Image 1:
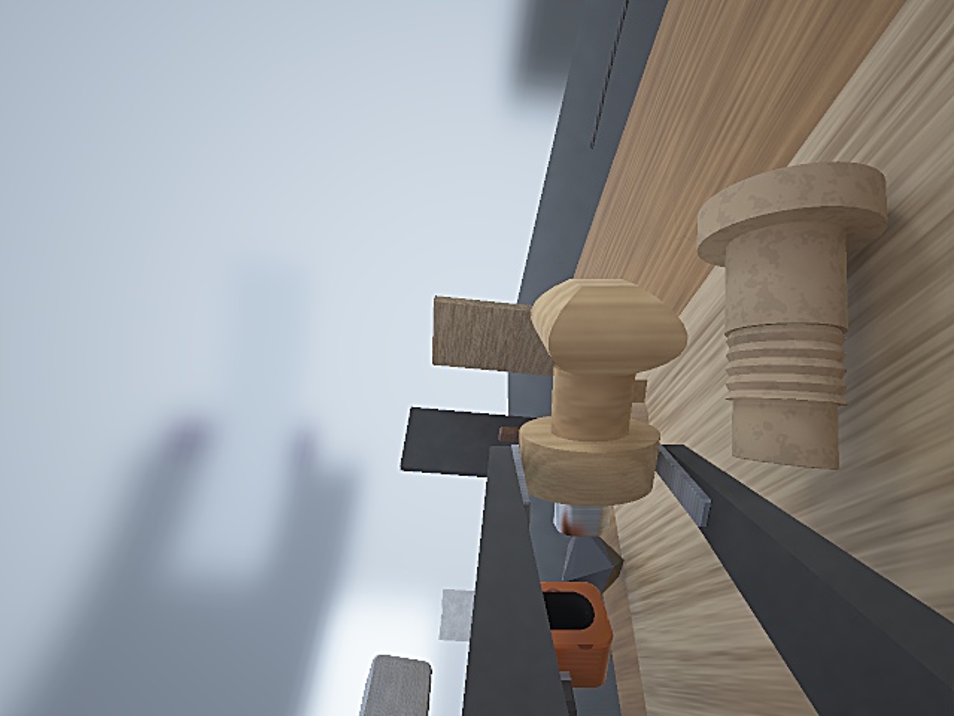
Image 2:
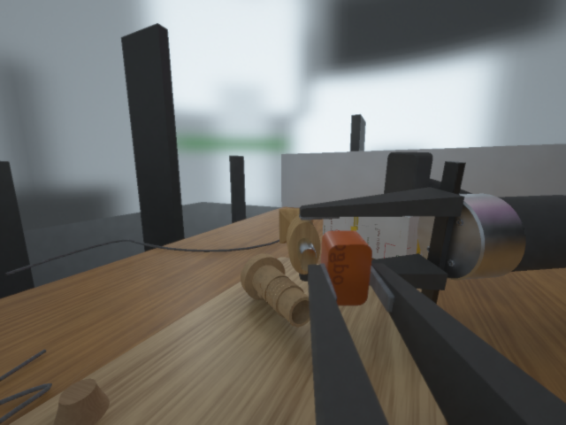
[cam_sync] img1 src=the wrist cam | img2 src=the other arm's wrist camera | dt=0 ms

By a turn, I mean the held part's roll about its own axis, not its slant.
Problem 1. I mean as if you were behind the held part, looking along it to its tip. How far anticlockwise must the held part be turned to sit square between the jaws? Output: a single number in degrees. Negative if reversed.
0

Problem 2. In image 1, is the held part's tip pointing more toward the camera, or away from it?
away
